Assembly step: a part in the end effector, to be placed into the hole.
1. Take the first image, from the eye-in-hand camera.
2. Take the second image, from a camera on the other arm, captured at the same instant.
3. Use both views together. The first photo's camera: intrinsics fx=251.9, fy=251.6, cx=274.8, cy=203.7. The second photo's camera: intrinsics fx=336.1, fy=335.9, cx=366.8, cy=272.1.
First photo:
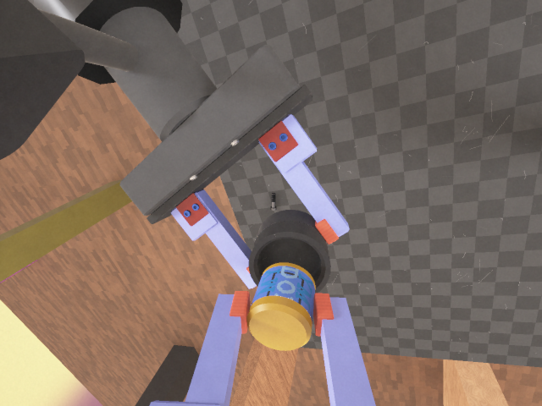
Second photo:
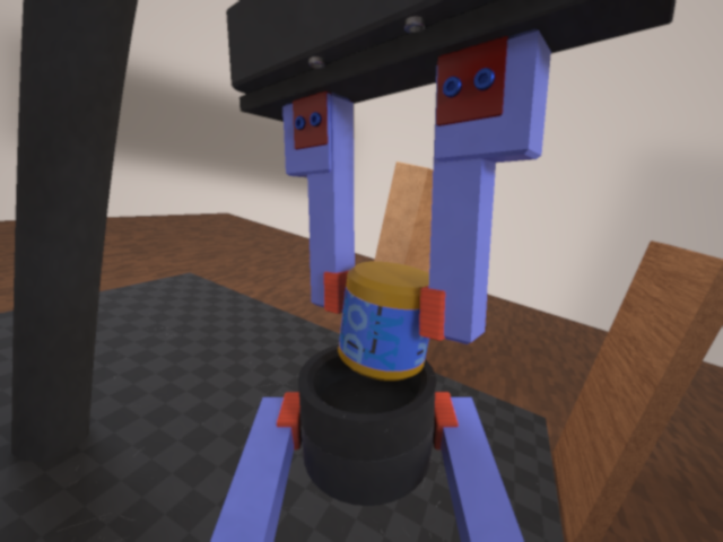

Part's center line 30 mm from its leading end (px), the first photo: (278, 325)
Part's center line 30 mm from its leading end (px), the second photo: (393, 281)
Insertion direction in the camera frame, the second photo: [0.00, 0.96, 0.29]
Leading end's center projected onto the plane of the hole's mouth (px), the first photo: (288, 279)
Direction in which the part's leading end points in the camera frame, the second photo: [-0.14, 0.95, 0.28]
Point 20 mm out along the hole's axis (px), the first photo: (287, 291)
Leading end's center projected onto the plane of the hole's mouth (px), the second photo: (380, 363)

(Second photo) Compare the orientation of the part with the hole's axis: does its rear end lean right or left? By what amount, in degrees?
Right, 8 degrees

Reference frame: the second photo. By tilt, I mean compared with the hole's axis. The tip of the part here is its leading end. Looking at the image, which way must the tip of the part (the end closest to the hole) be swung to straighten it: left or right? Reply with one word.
right
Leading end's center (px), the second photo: (380, 357)
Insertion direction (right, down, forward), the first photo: [0.10, -0.36, 0.93]
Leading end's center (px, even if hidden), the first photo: (288, 281)

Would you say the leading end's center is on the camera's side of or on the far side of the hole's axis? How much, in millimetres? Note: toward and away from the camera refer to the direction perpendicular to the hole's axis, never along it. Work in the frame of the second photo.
Far side, 6 mm

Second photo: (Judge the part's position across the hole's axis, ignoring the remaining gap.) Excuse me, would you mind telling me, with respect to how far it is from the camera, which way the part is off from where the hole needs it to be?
Too far from the camera
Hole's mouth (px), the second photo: (367, 373)
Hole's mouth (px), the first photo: (289, 268)
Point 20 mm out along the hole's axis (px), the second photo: (367, 321)
